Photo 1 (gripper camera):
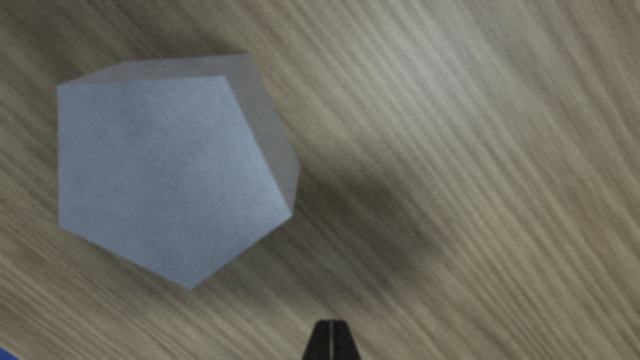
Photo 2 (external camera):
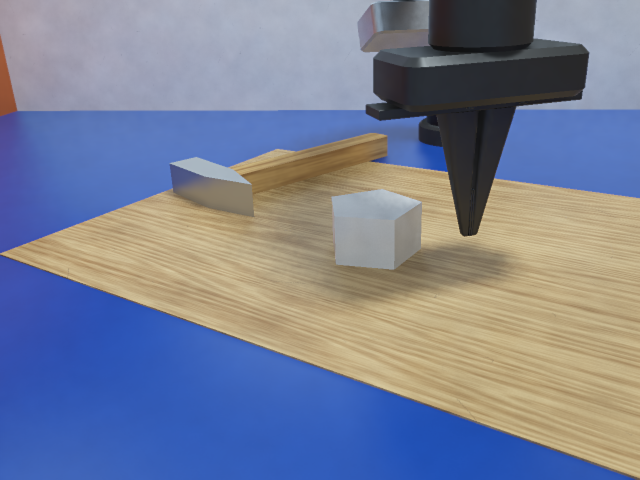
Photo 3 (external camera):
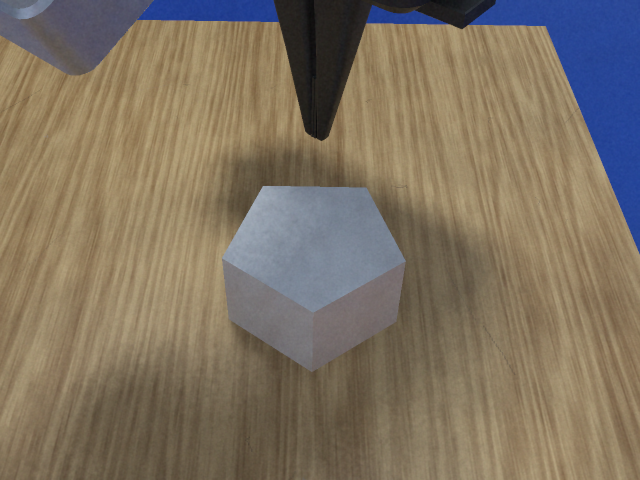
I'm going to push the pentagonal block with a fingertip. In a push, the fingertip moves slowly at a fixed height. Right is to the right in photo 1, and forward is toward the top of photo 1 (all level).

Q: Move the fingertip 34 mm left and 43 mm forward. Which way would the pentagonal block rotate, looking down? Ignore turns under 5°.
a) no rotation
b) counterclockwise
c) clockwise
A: a

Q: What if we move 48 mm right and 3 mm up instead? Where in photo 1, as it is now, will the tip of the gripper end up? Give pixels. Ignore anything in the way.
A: (475, 332)
